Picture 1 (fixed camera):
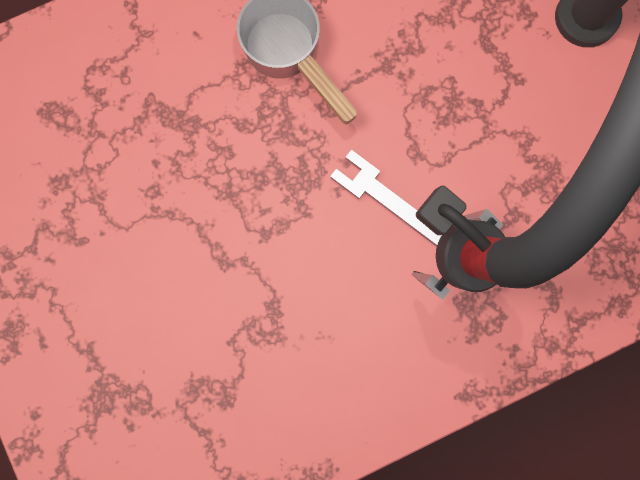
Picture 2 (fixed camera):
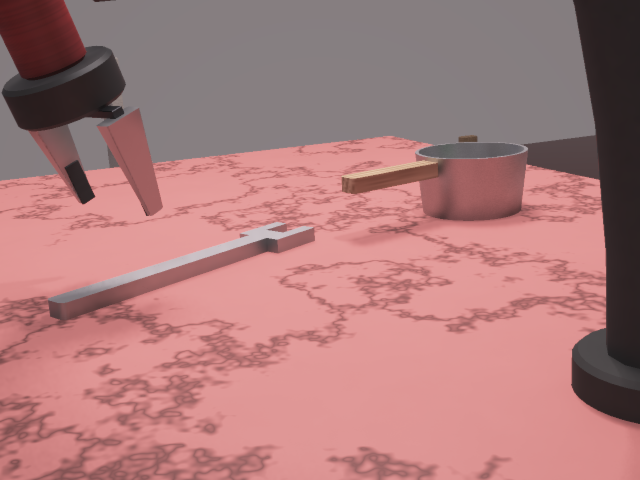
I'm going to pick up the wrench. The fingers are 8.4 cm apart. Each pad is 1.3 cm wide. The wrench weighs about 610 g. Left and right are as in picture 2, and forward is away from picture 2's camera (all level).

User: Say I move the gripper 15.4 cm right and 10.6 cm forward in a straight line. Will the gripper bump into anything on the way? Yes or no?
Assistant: No
